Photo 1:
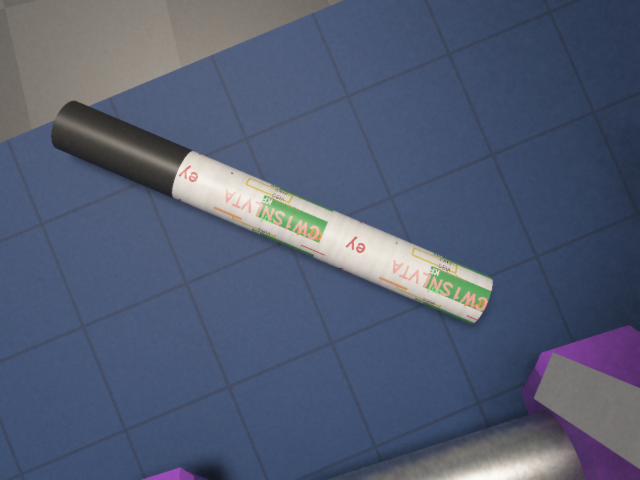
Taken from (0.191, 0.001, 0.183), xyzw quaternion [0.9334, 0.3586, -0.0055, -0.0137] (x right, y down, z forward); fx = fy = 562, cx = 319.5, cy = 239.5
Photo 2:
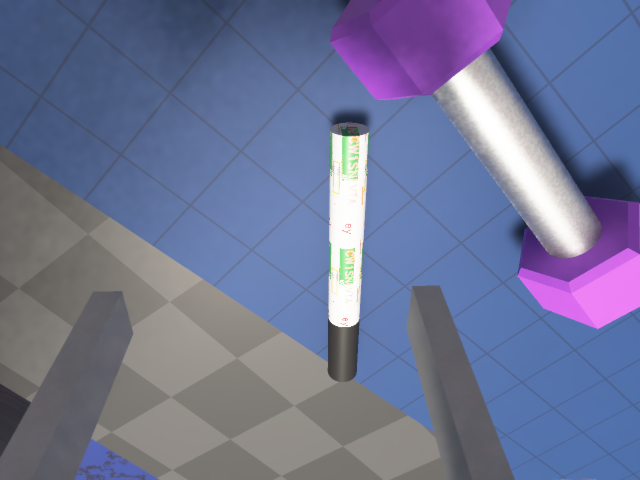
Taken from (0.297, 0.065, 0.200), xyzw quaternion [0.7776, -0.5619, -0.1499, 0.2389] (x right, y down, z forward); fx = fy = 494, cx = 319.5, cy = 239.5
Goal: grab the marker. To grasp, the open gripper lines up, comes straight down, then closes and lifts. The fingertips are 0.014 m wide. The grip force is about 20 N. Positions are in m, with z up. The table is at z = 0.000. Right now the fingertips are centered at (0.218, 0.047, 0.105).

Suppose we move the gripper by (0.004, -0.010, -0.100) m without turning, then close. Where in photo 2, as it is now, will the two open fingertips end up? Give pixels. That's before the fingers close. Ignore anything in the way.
(224, 150) and (389, 149)

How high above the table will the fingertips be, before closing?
0.006 m

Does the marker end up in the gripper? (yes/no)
yes

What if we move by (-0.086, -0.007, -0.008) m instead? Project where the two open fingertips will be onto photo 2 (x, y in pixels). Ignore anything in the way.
(124, 477) and (321, 471)

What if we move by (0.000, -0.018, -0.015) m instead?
(211, 288) and (456, 284)

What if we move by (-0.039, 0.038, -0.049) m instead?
(45, 275) and (241, 271)

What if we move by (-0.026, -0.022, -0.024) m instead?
(209, 334) and (422, 330)
